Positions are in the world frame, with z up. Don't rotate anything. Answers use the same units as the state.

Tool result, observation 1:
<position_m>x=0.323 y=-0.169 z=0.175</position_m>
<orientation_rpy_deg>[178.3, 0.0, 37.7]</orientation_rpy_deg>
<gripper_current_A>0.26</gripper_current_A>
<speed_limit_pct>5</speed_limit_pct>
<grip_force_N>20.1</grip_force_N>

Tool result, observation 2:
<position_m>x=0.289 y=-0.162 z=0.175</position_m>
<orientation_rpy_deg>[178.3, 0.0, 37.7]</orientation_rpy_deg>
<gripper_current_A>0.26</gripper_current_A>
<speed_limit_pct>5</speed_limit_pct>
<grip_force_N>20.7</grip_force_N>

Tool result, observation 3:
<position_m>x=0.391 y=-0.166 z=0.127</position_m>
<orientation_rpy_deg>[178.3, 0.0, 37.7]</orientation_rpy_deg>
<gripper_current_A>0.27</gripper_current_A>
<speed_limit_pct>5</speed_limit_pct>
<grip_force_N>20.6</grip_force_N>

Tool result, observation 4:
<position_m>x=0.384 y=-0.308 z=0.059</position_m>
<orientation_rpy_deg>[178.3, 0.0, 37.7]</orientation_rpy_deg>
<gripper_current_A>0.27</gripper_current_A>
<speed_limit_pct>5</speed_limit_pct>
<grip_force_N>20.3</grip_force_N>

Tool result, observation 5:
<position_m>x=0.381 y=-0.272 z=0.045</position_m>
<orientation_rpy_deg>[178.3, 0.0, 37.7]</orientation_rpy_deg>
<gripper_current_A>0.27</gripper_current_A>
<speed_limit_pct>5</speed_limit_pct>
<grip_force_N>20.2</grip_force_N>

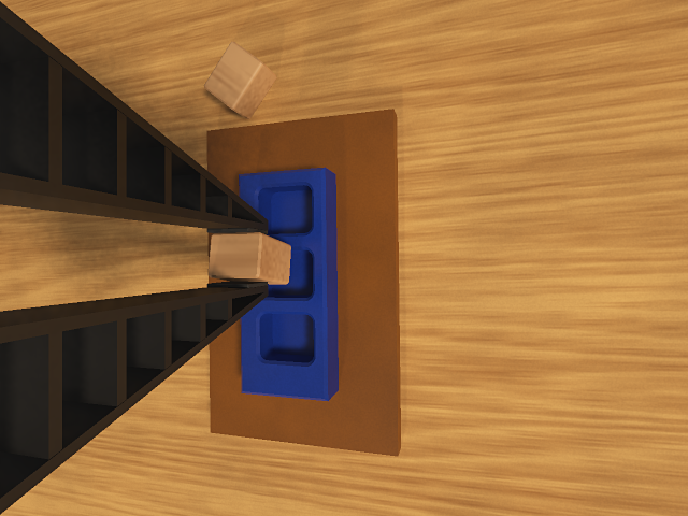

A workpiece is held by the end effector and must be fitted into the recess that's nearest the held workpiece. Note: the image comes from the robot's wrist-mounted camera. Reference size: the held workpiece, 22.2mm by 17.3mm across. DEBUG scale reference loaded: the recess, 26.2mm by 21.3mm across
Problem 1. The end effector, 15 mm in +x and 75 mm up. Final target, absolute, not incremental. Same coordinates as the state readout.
x=0.396 y=-0.272 z=0.120
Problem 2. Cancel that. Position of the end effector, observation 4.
x=0.384 y=-0.308 z=0.059
